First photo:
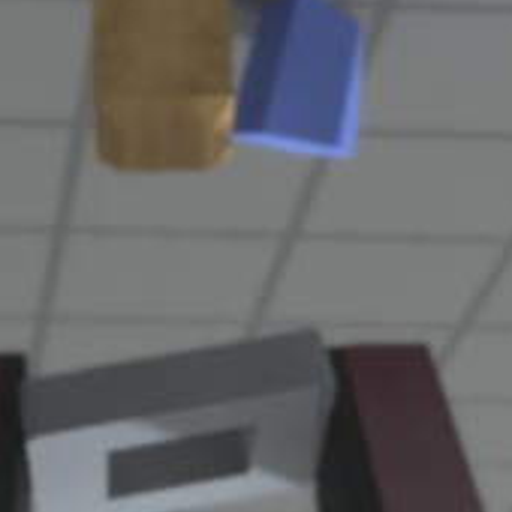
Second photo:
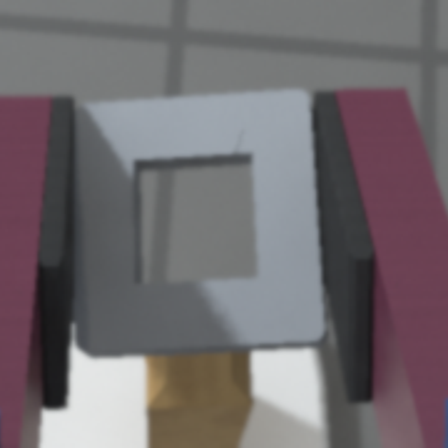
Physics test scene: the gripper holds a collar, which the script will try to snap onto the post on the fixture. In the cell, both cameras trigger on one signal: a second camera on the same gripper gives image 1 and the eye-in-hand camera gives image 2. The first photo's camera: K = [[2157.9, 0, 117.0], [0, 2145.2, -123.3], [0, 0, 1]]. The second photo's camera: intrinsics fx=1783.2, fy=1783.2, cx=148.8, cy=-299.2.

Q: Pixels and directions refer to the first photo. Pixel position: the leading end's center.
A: [168, 406]

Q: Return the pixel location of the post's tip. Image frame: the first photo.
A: [164, 153]

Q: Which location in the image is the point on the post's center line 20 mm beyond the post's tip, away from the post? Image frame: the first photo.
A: [173, 414]

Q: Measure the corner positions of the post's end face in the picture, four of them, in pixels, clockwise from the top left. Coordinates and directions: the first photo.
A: [122, 135], [207, 133], [205, 170], [122, 172]

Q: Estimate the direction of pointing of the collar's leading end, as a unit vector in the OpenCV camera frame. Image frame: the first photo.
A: [-0.18, -0.81, 0.55]

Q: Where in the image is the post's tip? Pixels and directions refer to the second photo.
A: [198, 346]

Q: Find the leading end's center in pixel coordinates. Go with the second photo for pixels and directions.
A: [201, 227]

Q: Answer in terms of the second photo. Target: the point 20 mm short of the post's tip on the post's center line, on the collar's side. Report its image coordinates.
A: [203, 307]

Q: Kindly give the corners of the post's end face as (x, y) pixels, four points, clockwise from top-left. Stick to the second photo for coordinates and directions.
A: [164, 313], [229, 312], [232, 380], [166, 382]

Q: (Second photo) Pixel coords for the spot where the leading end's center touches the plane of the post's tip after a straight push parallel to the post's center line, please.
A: [197, 266]

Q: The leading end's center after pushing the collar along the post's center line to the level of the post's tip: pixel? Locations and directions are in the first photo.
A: [161, 195]

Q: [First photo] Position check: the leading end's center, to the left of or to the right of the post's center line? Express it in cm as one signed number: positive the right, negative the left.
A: 0.0

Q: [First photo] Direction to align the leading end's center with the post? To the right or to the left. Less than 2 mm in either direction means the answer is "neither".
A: neither

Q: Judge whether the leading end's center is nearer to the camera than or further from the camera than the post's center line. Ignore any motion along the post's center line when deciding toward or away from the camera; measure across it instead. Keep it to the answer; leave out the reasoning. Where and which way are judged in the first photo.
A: Further

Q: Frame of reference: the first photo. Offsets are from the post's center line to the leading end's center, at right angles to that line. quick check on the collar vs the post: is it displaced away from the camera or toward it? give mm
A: away from the camera, 7 mm

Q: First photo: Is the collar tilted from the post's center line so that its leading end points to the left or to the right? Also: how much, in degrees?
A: Left, 9°

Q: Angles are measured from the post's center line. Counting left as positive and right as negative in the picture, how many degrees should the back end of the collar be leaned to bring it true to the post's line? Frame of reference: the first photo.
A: 9°
